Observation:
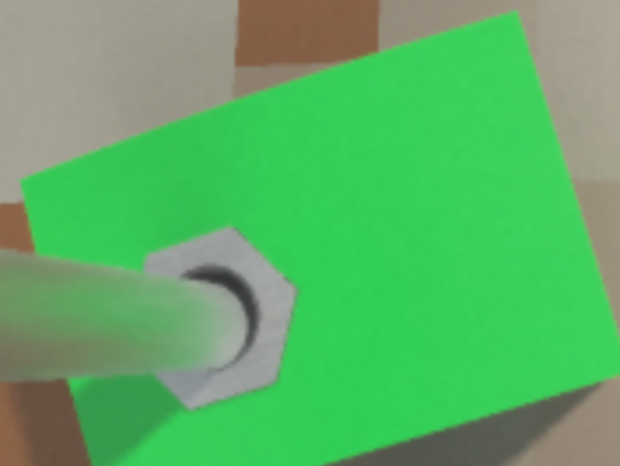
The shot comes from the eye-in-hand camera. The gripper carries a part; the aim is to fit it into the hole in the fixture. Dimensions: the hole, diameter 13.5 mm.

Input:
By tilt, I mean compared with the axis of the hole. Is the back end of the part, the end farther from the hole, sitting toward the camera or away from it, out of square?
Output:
Away from it

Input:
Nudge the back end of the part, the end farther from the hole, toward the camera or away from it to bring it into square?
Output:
Toward the camera

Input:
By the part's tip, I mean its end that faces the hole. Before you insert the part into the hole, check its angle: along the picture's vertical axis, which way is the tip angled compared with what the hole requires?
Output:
Up

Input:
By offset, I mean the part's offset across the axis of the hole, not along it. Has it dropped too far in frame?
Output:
Yes
